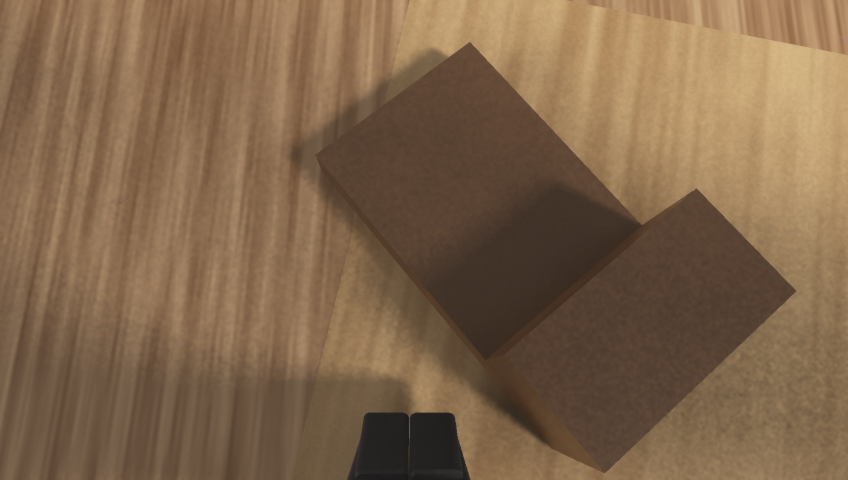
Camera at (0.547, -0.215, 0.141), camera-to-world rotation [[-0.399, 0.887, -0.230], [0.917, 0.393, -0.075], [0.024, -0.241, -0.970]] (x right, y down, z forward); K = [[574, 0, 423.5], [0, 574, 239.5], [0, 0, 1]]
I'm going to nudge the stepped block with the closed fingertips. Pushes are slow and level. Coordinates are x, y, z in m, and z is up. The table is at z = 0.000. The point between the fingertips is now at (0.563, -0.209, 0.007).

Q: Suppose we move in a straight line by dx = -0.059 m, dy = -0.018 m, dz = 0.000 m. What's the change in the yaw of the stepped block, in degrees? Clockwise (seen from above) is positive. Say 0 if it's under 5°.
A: 31
